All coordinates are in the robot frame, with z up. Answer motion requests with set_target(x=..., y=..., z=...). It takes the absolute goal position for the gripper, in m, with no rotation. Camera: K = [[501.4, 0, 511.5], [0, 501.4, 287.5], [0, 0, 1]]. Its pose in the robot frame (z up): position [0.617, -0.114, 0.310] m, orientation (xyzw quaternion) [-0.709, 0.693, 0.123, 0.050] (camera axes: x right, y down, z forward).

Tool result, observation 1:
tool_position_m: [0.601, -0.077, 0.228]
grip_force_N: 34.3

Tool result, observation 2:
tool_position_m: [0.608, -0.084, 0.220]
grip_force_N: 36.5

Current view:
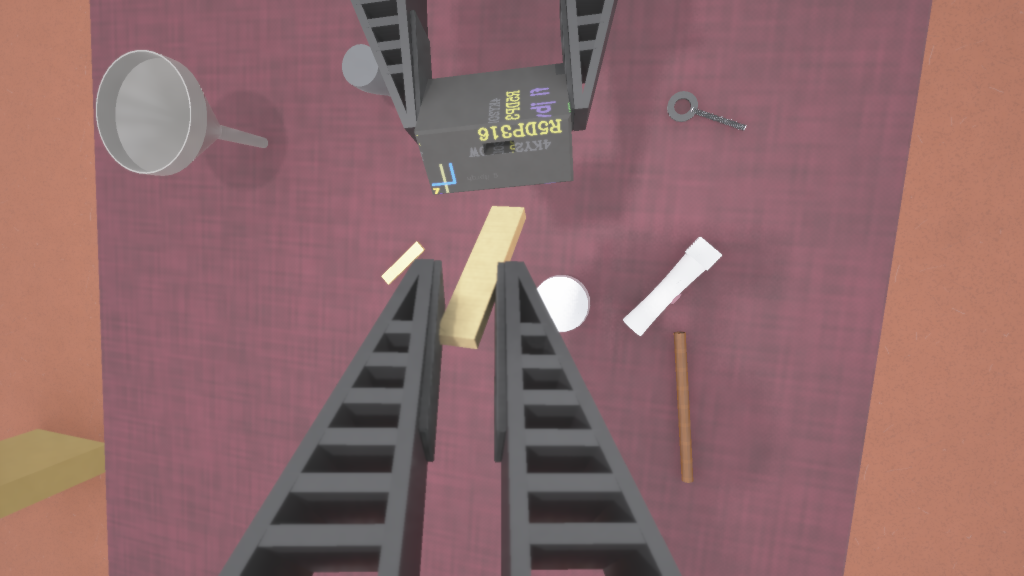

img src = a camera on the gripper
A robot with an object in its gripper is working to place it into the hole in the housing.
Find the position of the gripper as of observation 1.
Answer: [0.601, -0.077, 0.228]
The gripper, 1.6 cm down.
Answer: set_target(x=0.608, y=-0.084, z=0.204)
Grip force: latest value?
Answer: 36.5 N
